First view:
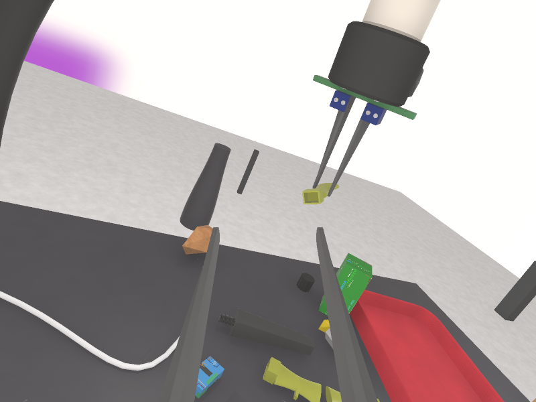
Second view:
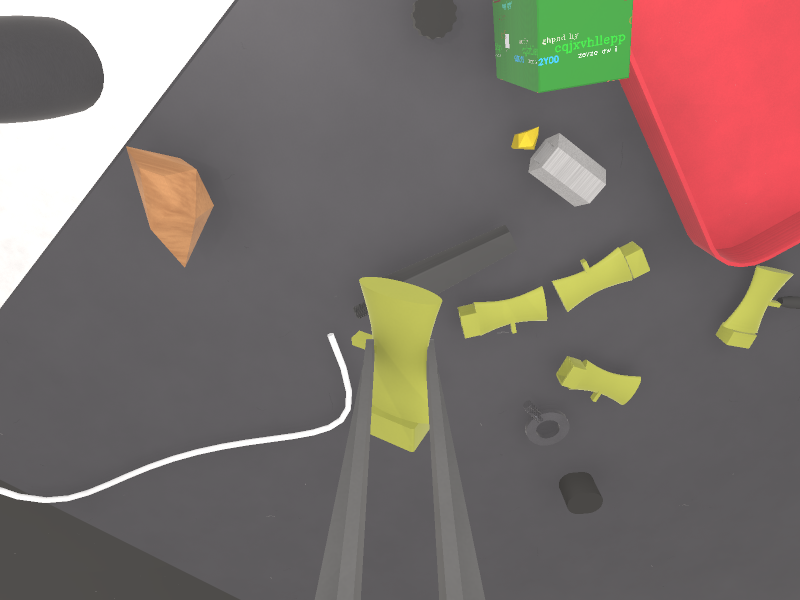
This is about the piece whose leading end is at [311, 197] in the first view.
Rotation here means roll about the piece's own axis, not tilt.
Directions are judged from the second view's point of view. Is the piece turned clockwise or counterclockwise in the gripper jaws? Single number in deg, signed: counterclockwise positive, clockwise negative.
-29
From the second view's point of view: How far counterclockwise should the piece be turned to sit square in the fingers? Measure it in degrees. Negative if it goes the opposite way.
29
